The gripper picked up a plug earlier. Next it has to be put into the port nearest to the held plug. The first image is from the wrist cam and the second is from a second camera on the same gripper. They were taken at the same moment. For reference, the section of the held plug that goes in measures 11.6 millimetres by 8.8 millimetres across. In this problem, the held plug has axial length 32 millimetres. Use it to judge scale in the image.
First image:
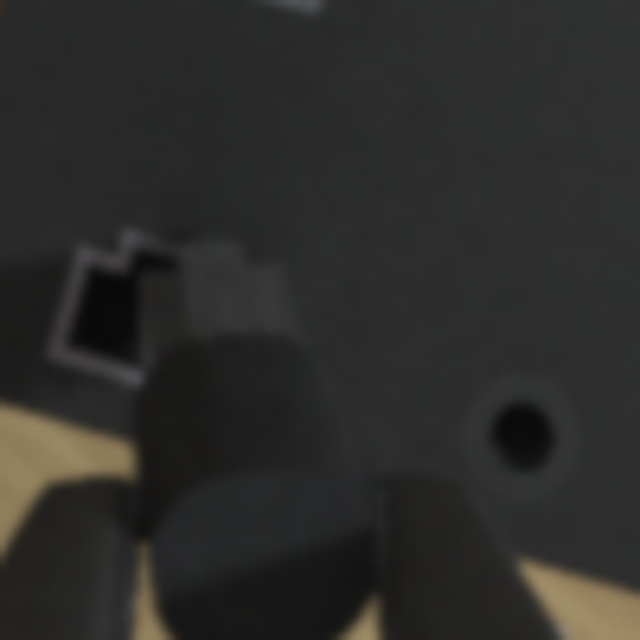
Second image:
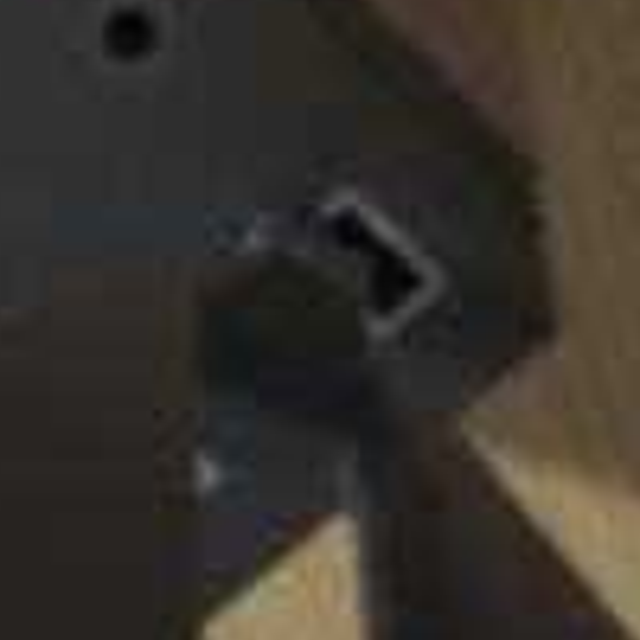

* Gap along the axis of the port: 0.2 cm

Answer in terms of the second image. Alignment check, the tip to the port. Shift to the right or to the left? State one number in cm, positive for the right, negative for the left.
0.6
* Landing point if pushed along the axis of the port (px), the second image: [308, 252]
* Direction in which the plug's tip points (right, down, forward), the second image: [0.16, -0.20, 0.97]
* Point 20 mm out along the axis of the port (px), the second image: [361, 357]
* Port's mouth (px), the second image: [365, 263]
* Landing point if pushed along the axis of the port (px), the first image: [209, 298]
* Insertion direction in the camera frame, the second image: [0.08, -0.26, 0.96]
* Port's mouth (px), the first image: [144, 324]
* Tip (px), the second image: [307, 259]

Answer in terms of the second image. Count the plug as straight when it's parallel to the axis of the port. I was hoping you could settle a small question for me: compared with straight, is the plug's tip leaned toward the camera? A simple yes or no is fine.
No

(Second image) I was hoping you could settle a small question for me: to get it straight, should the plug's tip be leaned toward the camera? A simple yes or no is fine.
Yes
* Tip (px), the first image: [210, 308]

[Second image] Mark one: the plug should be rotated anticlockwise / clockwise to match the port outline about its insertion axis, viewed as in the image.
clockwise

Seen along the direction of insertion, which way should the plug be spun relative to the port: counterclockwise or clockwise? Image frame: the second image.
It should be spun clockwise.
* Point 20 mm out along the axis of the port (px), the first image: [136, 463]

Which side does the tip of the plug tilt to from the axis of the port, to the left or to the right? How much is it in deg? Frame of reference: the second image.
Right, 4.6 degrees

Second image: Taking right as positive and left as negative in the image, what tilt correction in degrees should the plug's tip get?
-4.6°
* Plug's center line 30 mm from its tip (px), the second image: [260, 388]

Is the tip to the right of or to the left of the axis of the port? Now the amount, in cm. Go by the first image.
Right, 0.5 cm

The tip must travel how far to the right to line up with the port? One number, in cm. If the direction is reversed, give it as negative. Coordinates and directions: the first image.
-0.5
